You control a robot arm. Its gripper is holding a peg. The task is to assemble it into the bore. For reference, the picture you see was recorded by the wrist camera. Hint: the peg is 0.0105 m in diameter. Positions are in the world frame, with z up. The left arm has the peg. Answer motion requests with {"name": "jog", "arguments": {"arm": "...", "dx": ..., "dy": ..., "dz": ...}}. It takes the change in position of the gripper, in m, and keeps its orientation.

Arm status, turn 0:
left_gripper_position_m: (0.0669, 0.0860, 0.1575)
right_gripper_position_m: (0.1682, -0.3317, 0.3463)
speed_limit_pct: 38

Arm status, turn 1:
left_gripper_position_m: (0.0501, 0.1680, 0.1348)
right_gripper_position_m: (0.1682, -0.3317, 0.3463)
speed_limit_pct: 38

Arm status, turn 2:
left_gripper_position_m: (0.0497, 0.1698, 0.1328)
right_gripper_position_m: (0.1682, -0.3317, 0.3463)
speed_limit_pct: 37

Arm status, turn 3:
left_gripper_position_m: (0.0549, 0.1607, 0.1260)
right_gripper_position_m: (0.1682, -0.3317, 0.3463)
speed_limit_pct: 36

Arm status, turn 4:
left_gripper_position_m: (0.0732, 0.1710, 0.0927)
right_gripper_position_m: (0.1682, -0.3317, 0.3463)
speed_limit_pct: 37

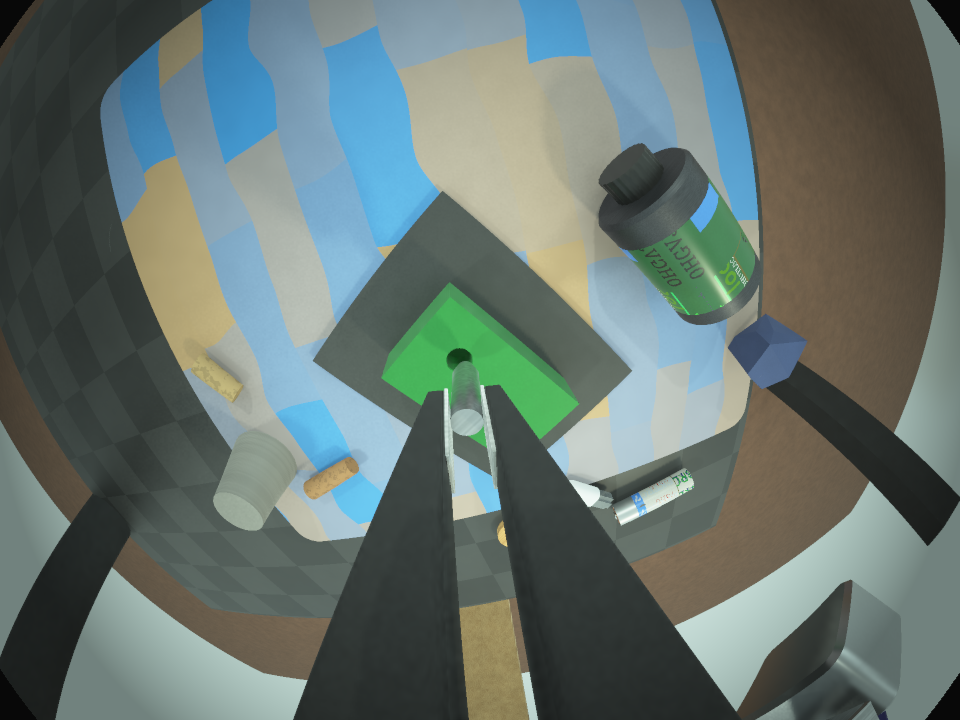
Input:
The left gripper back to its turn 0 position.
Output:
{"name": "jog", "arguments": {"arm": "left", "dx": -0.0063, "dy": -0.0850, "dz": 0.0648}}
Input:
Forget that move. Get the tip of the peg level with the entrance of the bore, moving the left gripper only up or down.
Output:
{"name": "jog", "arguments": {"arm": "left", "dx": 0.0000, "dy": 0.0000, "dz": -0.0081}}
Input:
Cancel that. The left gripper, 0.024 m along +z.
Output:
{"name": "jog", "arguments": {"arm": "left", "dx": 0.0000, "dy": 0.0000, "dz": 0.0240}}
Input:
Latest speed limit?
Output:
37%
